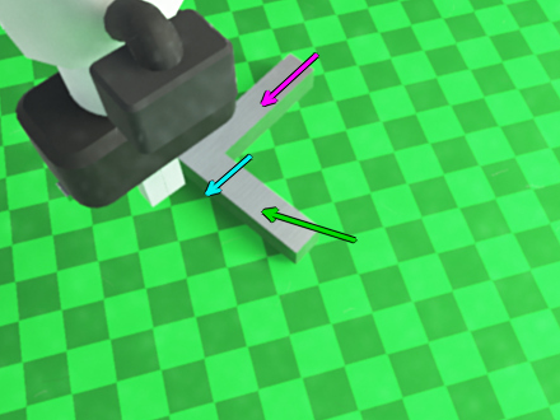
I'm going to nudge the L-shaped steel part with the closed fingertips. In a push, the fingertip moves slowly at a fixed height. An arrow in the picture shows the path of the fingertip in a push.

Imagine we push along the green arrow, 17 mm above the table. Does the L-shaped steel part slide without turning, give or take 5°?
No
